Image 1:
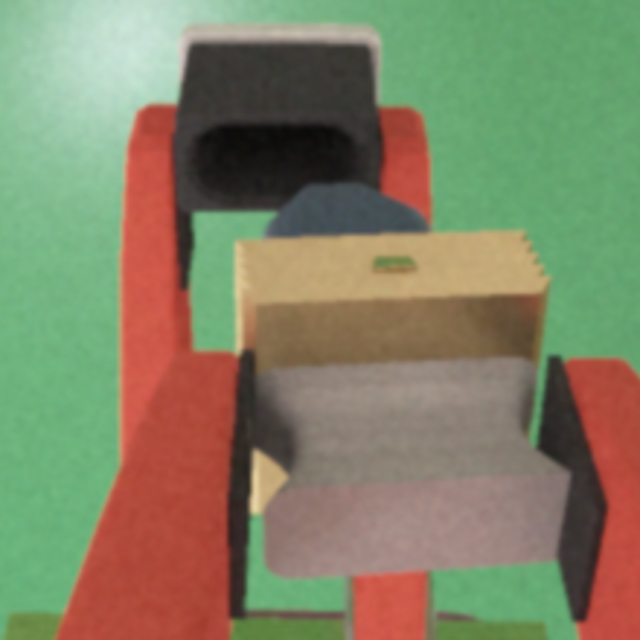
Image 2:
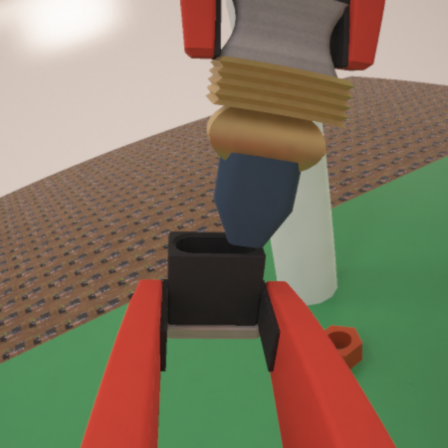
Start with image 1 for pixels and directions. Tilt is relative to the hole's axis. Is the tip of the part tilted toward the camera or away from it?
away
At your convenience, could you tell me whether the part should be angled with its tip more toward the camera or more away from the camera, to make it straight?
Toward
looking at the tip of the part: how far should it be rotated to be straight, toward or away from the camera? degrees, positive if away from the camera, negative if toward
-4°
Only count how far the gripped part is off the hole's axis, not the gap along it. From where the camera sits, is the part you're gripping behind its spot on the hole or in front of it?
Behind
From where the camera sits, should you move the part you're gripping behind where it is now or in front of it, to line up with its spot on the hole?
In front
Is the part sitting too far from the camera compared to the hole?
Yes
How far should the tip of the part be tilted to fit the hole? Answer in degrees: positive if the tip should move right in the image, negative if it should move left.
+6°
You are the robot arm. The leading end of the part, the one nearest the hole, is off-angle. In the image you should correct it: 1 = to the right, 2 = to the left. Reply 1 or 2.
1
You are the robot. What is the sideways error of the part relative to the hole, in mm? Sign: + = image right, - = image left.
+8 mm
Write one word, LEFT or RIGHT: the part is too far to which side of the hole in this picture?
RIGHT
